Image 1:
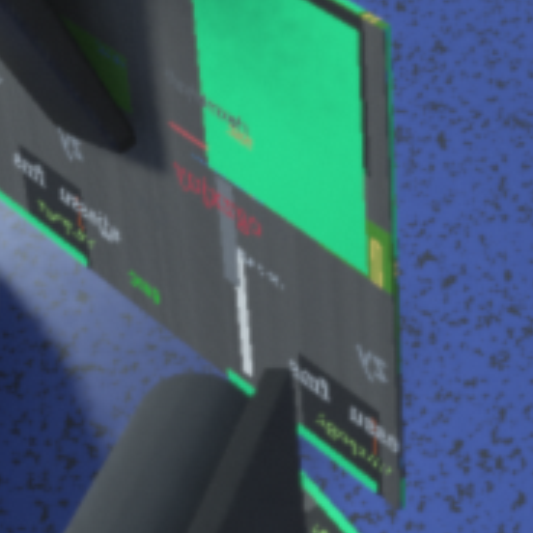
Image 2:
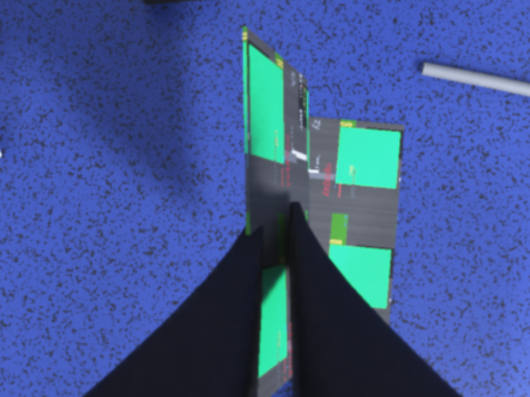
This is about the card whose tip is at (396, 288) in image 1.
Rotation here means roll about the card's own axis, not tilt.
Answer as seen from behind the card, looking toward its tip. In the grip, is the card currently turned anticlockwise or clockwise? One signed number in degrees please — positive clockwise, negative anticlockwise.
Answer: -17
